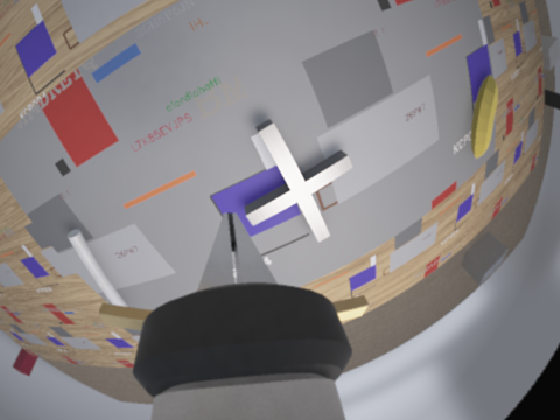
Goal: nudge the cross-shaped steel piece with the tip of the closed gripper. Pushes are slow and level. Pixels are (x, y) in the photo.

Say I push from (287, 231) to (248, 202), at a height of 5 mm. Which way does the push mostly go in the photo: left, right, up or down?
left

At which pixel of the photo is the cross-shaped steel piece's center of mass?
(298, 188)

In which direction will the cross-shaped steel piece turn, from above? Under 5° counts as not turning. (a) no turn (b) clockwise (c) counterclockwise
b
